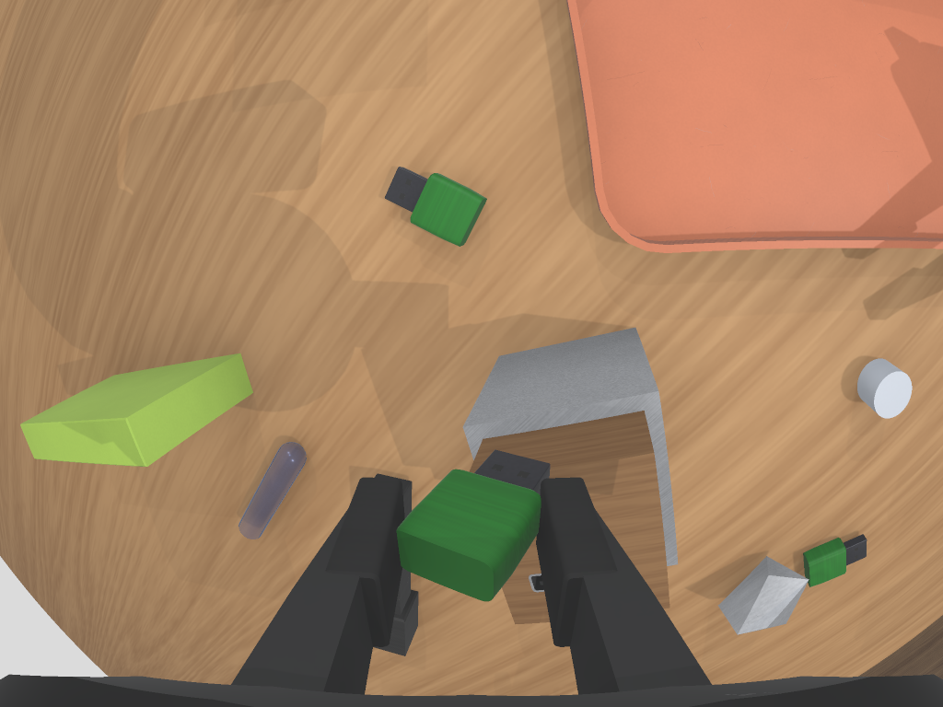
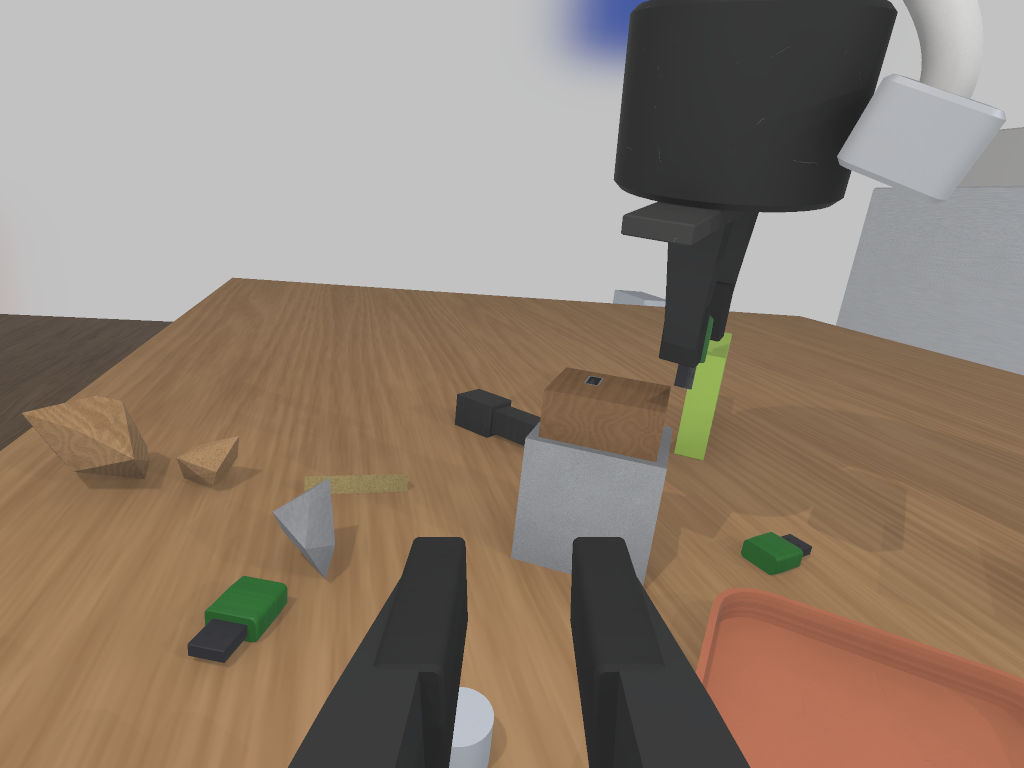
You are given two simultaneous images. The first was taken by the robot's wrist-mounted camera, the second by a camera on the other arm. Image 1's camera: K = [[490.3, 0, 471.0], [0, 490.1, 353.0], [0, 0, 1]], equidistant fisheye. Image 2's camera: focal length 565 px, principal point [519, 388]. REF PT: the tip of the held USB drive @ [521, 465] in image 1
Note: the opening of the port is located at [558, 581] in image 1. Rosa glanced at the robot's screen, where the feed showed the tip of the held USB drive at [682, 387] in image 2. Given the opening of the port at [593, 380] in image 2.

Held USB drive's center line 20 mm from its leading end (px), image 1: [474, 525]
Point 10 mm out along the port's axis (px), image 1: [554, 611]
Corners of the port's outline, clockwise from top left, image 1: [530, 576], [582, 571], [585, 585], [535, 590]
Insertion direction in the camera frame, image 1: [0.22, -0.32, 0.92]
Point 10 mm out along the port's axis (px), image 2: [597, 358]
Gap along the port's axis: 4.0 mm
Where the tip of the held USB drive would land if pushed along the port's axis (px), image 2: [680, 396]
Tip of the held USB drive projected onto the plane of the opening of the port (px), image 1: [524, 454]

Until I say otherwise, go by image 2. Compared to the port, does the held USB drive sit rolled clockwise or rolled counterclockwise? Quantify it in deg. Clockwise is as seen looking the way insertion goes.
16° clockwise

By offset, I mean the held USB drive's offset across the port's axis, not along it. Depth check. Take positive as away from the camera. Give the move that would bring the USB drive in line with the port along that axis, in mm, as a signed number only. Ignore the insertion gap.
+2.1

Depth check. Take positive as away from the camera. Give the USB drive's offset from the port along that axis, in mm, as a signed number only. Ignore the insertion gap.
-2.1

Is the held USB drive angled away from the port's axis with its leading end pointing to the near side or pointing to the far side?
Near side

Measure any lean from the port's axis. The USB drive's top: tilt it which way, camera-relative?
Toward the camera.

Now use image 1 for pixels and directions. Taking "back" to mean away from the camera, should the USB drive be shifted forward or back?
back

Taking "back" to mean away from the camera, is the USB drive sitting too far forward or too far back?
too far forward

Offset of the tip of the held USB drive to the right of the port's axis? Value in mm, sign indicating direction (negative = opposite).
-11.8

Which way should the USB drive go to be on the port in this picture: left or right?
right
